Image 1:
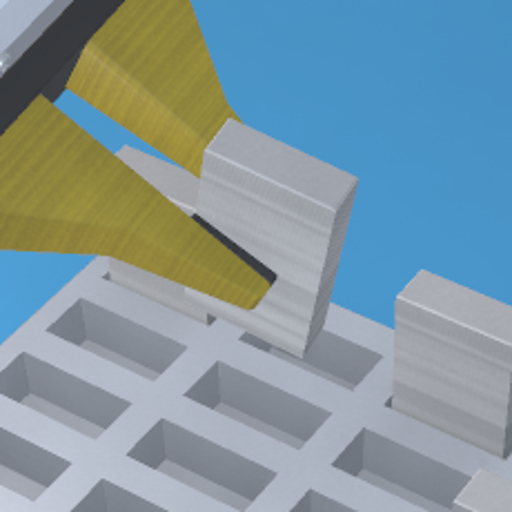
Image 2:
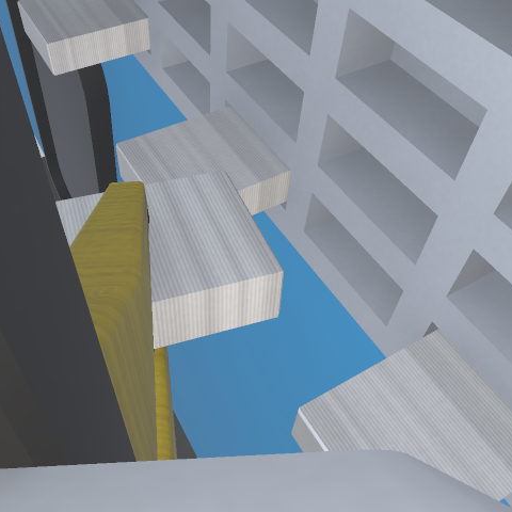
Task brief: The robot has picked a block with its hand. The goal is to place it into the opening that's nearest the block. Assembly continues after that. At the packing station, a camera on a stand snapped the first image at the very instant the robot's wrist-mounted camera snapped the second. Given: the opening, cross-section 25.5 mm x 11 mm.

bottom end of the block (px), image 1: (253, 314)
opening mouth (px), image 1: (257, 404)
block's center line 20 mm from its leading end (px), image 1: (268, 236)
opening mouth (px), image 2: (370, 187)
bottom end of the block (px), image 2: (251, 238)
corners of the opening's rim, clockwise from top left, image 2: (327, 113), (438, 216), (415, 265), (317, 165)
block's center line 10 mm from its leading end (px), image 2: (184, 253)
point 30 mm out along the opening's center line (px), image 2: (202, 259)
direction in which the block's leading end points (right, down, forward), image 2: [0.95, -0.21, 0.24]
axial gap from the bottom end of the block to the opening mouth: 21.9 mm
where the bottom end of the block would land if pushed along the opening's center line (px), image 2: (370, 187)
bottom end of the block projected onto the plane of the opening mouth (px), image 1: (257, 404)
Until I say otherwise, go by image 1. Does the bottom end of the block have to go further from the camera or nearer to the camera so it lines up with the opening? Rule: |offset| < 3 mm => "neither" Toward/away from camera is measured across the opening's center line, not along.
neither
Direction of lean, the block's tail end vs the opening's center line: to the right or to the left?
right
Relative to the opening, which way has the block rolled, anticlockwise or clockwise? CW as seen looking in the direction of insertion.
anticlockwise
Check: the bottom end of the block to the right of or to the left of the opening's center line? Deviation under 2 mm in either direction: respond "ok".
ok
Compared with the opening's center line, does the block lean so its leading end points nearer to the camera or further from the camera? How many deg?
8° further
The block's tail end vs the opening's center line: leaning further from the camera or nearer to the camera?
nearer
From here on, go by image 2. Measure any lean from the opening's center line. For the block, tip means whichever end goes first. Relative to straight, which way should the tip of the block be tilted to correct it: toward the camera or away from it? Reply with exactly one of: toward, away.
away
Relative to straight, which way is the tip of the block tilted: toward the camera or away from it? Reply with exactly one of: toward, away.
toward
